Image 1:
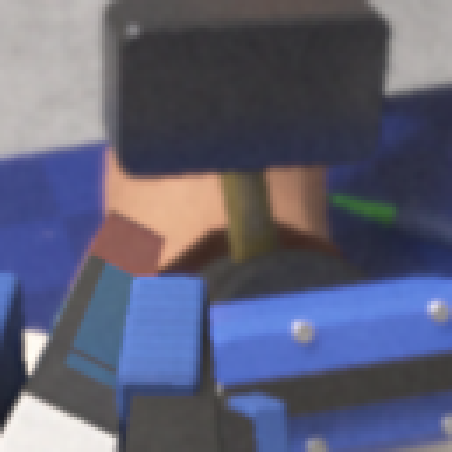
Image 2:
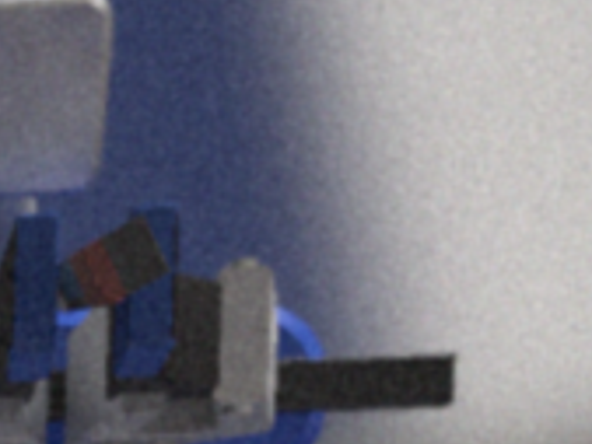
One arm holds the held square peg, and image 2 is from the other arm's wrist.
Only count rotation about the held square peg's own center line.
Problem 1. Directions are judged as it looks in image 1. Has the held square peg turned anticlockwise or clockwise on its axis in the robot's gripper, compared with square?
clockwise

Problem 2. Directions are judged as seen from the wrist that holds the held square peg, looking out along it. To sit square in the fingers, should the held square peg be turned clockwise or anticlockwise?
anticlockwise

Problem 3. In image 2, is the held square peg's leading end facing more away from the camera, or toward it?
toward
